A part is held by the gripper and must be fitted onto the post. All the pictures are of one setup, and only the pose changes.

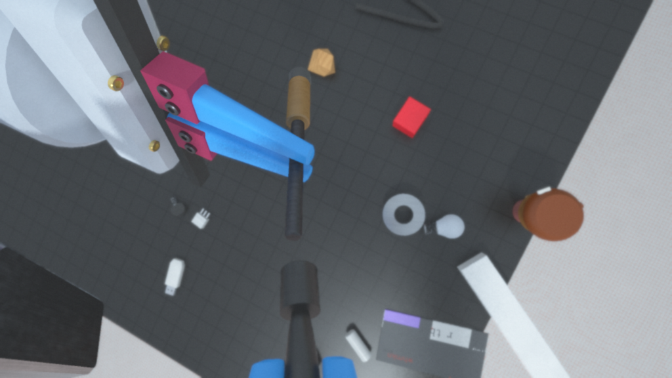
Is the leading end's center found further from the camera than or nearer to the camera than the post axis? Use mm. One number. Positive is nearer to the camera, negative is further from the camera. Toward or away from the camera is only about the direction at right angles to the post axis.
3.6
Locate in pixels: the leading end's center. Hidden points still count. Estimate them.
[299, 270]
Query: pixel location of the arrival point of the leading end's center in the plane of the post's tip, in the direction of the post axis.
[300, 232]

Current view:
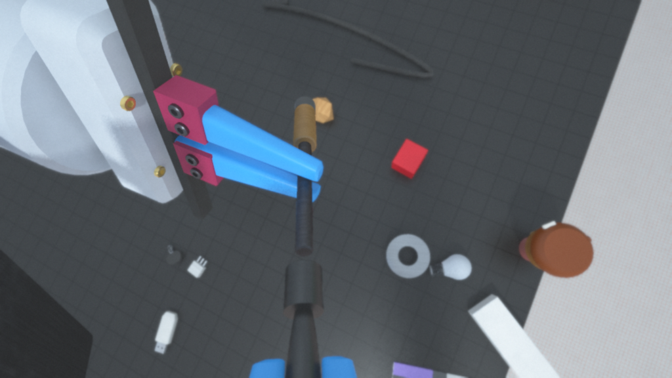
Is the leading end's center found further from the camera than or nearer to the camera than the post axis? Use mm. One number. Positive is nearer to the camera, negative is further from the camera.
0.0
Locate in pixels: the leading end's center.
[303, 269]
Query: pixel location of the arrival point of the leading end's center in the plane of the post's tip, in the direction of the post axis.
[304, 252]

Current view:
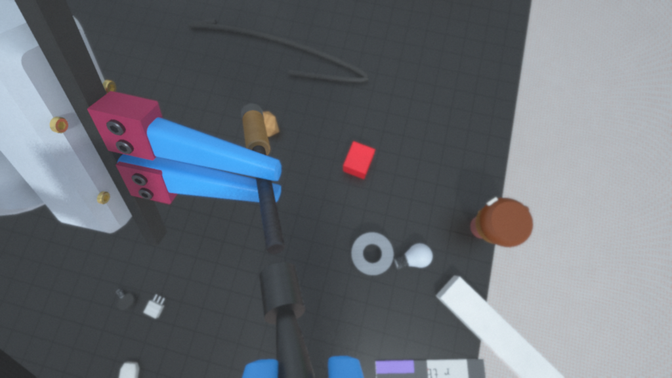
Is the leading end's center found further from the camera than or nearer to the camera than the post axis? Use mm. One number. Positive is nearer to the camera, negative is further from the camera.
-1.5
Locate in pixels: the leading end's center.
[277, 272]
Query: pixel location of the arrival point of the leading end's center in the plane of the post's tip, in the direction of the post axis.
[274, 252]

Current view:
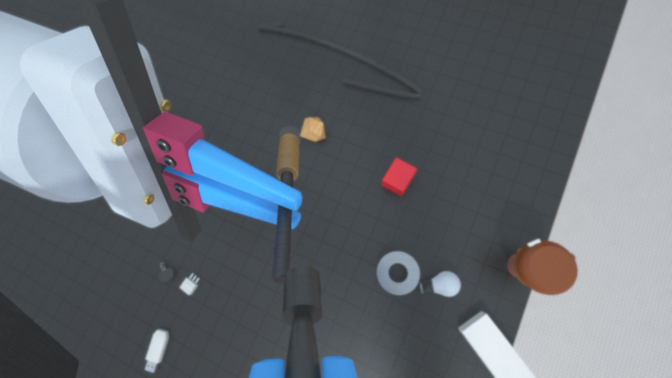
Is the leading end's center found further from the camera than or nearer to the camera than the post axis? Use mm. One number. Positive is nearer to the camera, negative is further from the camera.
8.8
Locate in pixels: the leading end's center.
[302, 276]
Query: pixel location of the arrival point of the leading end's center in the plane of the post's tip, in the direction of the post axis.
[302, 264]

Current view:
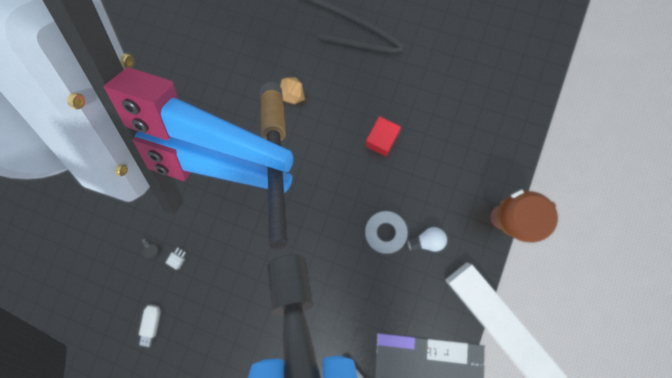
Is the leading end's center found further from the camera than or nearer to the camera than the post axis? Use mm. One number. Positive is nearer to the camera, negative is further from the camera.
3.9
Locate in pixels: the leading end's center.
[286, 262]
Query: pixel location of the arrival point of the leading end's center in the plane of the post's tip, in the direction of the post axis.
[285, 237]
